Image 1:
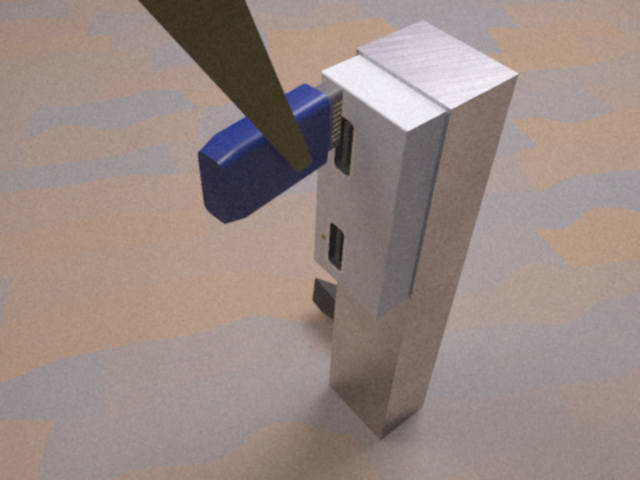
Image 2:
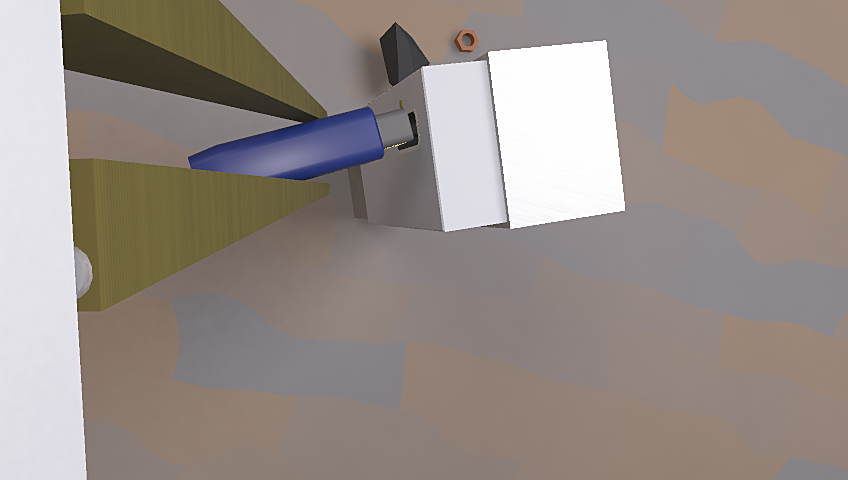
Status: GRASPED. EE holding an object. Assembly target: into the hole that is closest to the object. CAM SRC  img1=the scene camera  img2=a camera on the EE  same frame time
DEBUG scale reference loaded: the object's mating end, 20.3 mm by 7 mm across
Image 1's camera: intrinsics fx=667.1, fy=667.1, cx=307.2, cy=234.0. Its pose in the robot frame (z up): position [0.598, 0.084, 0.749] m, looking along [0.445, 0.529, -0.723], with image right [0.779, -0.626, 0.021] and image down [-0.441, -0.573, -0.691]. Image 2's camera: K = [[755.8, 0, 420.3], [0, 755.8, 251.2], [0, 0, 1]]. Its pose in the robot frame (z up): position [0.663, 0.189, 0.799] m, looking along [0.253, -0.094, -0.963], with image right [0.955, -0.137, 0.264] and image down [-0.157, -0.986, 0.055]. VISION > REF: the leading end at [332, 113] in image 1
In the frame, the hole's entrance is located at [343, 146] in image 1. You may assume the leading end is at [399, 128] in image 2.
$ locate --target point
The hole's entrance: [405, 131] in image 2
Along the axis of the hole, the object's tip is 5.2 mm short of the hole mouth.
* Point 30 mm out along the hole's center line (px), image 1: [264, 185]
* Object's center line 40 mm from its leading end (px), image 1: [228, 178]
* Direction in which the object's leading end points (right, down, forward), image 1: [0.69, -0.51, 0.51]
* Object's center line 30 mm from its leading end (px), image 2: [267, 162]
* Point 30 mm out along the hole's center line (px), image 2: [282, 146]
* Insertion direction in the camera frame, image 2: [0.95, -0.16, 0.25]
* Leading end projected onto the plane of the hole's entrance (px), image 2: [421, 125]
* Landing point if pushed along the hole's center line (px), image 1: [346, 107]

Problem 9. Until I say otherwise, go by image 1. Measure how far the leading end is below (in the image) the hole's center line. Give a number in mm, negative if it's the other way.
-10.0

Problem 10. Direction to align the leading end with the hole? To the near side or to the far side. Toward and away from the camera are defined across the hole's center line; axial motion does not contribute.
Far side

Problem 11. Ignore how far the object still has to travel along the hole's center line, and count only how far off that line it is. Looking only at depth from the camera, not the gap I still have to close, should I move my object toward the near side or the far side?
Toward the far side.

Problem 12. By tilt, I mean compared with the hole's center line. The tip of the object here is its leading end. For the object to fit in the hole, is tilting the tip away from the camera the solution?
No

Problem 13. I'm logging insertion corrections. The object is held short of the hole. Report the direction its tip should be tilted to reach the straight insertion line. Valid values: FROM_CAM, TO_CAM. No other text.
TO_CAM

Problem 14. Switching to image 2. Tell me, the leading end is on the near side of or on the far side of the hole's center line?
Near side

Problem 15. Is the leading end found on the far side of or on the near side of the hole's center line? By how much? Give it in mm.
Near side, 14.4 mm
